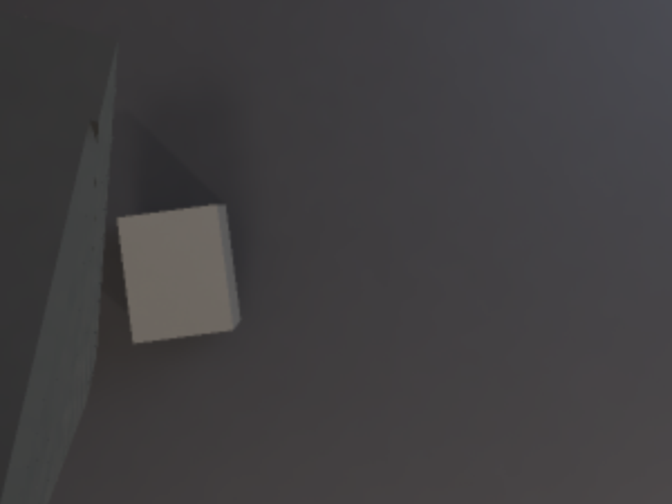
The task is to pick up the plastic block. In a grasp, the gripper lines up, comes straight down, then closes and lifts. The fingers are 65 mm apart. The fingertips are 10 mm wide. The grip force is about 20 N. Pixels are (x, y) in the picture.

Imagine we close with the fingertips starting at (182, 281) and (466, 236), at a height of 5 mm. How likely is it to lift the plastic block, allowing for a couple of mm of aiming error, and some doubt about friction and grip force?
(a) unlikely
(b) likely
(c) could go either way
a
